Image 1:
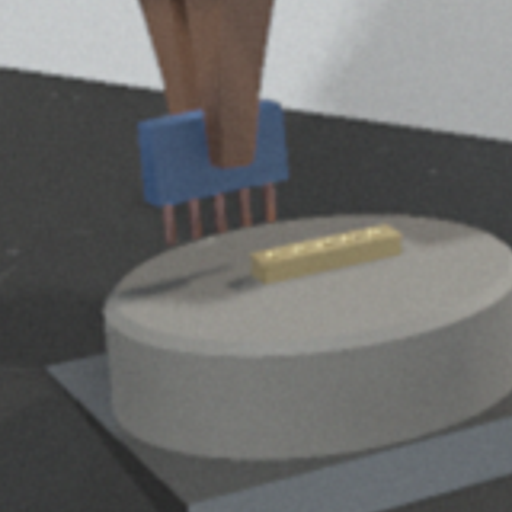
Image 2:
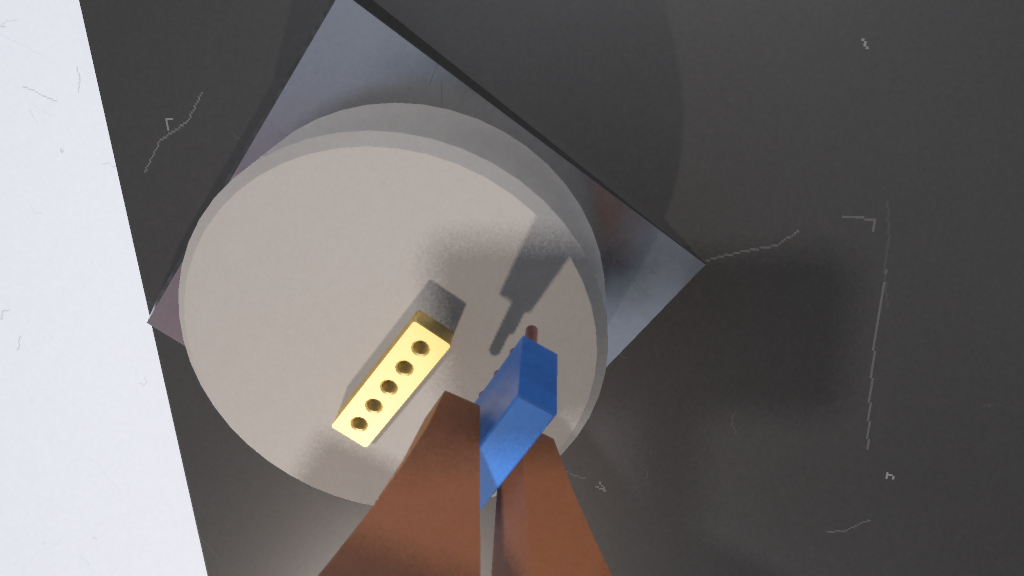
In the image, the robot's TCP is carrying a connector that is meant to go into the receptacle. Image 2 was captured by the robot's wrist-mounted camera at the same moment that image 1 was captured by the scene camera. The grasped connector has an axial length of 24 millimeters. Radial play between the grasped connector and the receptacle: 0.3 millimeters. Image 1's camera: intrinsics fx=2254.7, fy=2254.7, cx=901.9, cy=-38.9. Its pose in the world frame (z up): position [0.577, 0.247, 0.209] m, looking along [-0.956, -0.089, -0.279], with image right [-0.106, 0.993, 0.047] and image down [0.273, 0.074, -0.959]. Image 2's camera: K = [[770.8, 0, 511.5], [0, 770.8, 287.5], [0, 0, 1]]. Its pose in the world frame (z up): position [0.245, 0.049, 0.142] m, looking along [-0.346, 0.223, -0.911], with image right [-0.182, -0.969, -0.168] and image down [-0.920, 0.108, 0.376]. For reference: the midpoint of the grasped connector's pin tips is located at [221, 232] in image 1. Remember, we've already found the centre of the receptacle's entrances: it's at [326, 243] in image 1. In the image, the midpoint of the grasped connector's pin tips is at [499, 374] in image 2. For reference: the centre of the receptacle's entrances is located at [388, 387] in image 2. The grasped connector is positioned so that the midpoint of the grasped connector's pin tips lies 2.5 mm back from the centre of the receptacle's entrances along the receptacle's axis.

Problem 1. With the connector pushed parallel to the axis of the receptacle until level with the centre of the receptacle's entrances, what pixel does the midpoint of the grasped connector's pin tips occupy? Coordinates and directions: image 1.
[222, 244]
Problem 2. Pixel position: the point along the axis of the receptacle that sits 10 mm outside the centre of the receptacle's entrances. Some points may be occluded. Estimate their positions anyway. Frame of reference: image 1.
[322, 194]
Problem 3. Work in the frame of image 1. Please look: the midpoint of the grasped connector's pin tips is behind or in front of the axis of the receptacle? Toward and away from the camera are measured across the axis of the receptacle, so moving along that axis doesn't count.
behind
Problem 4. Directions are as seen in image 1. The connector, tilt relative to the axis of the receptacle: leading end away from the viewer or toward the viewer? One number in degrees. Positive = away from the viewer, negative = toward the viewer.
-1
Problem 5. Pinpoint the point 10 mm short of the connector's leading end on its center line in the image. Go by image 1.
[217, 182]
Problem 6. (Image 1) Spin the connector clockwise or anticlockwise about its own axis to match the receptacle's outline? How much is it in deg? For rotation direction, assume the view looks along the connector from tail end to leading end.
clockwise, 5 degrees
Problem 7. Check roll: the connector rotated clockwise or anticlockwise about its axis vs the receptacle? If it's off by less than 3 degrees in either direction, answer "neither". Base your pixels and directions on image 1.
anticlockwise
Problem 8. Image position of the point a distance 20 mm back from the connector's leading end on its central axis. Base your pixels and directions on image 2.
[489, 451]
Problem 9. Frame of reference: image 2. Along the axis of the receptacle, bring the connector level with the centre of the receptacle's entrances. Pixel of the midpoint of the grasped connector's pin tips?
[501, 366]
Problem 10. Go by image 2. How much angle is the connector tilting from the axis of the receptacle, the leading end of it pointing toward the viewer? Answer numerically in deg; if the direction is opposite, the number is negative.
1
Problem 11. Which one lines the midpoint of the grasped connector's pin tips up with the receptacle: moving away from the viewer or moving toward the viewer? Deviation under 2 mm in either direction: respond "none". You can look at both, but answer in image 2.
away
